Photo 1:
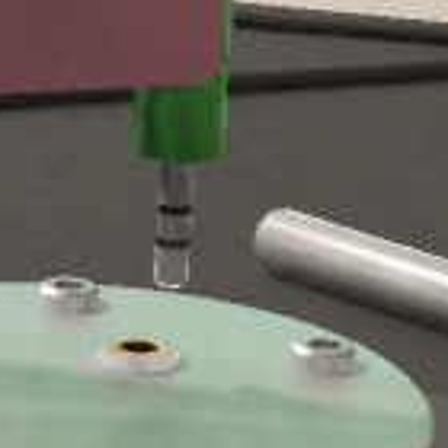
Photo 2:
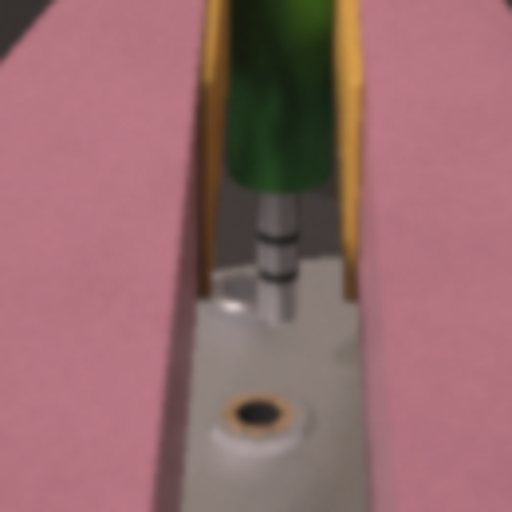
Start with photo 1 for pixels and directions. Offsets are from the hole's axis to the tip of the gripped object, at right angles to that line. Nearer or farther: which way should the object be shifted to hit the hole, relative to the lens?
Farther

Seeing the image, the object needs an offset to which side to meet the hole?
The left

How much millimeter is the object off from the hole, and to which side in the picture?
2.9 mm to the right
